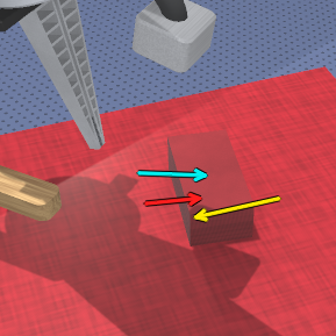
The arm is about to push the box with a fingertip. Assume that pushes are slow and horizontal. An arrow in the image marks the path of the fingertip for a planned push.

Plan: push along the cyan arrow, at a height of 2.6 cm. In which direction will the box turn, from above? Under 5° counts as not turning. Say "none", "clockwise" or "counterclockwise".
none
